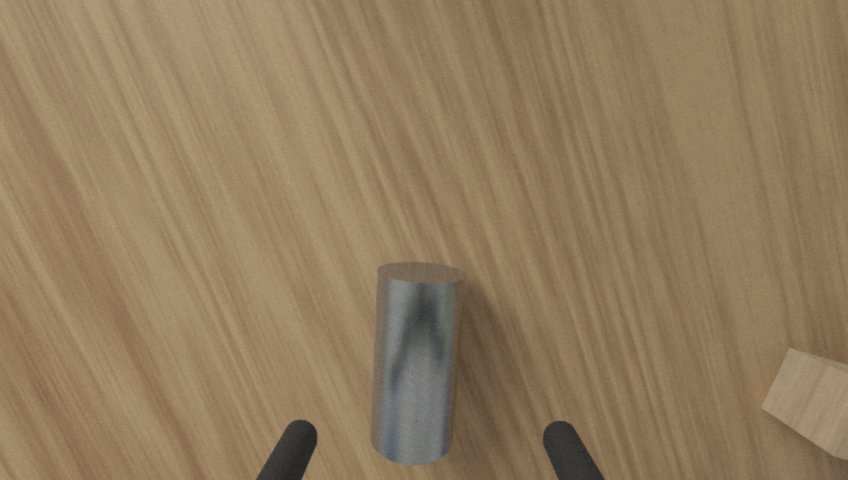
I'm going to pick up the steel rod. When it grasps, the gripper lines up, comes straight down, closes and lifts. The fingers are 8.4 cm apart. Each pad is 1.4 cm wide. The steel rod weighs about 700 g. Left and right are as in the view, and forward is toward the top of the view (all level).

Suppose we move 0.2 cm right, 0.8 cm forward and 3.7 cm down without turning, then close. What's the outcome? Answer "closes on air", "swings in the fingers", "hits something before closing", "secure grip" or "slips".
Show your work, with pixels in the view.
Open fingertips: (344, 368) and (522, 368)
Their height above the table: 1.2 cm
Way in: clear.
The fingers overlap it by 2.6 cm from their tips.
Width at the pads: 3.7 cm
Once gripped, the pads press on it head-on.
Weight: about 700 g
Center of mass: (416, 355), 1.0 cm horizontally from the middle of where it's gripped
The pads can hold that.
Answer: secure grip

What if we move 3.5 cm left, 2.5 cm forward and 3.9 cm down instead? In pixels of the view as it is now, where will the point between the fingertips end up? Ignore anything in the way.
(354, 330)

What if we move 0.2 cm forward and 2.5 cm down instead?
(429, 394)
